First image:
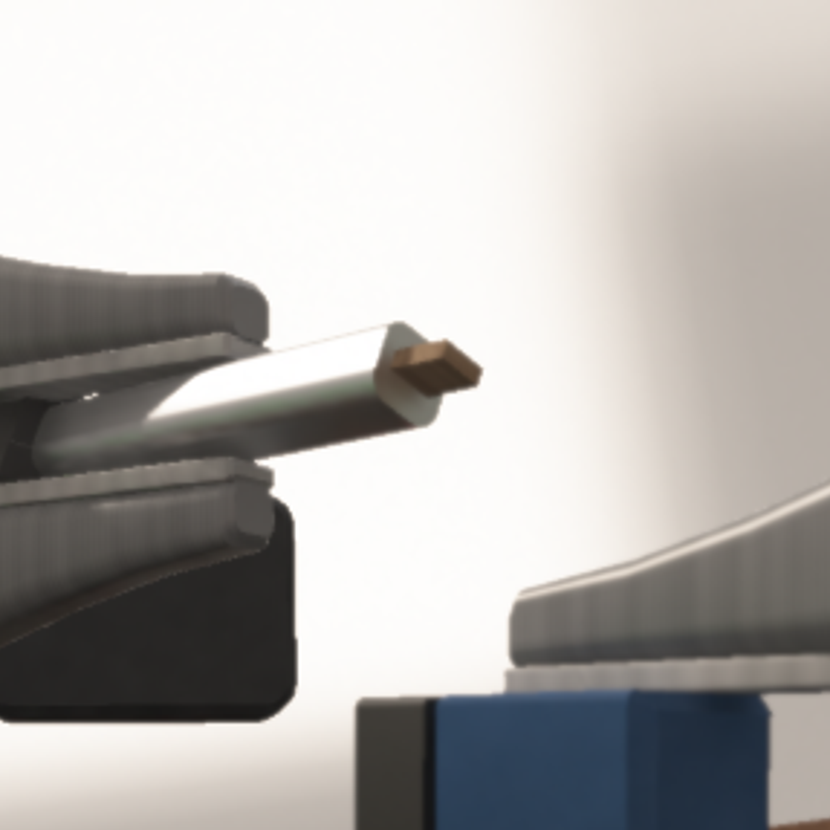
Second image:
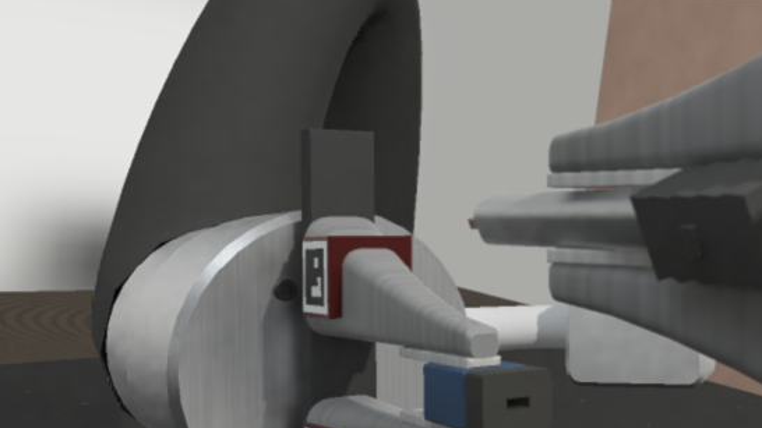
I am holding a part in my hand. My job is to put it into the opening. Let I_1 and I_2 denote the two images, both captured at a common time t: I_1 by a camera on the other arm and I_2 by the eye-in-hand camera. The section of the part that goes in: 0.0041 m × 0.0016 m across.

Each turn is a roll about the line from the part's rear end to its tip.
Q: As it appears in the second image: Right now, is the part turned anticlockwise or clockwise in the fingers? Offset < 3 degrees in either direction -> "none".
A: Anticlockwise
